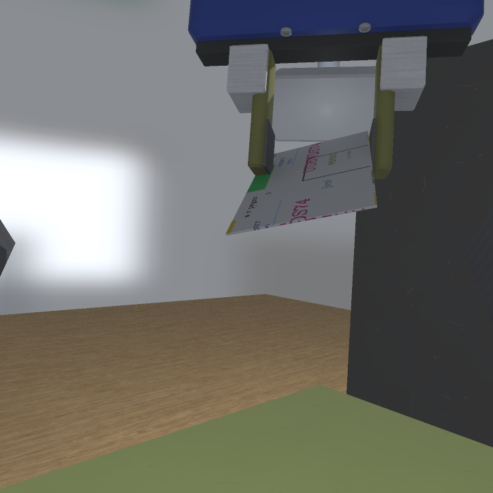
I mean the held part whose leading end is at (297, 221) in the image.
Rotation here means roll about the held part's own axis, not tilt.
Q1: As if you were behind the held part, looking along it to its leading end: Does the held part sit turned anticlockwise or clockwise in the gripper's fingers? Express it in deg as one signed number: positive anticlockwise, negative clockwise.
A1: -14
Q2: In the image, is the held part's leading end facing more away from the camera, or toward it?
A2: Toward
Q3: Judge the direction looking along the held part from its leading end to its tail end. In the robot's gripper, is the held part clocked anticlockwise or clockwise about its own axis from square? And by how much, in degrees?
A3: 14° anticlockwise
